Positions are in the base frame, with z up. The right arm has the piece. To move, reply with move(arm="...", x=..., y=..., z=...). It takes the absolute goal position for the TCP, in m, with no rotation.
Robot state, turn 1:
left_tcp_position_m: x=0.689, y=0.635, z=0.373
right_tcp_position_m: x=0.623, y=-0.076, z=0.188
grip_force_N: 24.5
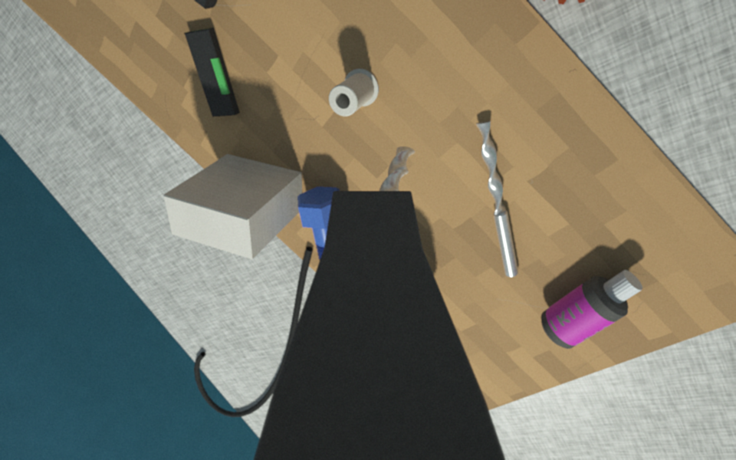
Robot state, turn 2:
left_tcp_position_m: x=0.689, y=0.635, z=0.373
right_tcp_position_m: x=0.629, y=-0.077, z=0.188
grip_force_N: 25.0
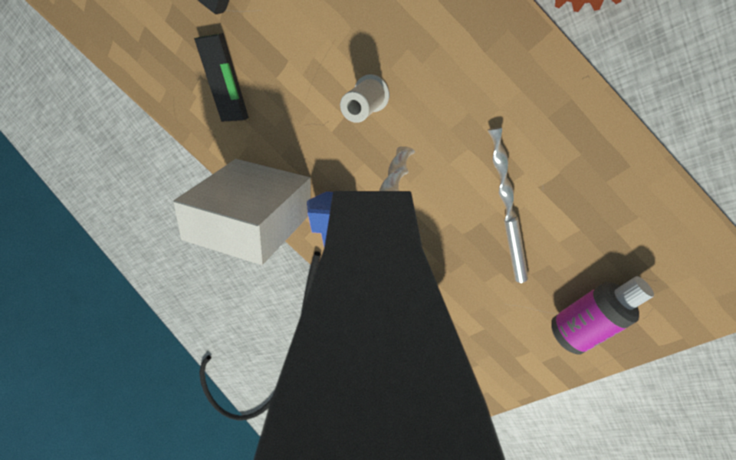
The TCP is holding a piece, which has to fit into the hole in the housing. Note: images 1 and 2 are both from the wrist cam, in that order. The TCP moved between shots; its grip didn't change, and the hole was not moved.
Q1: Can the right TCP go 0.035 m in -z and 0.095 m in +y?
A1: move(arm="right", x=0.629, y=0.018, z=0.153)
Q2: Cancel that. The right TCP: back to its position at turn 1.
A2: move(arm="right", x=0.623, y=-0.076, z=0.188)
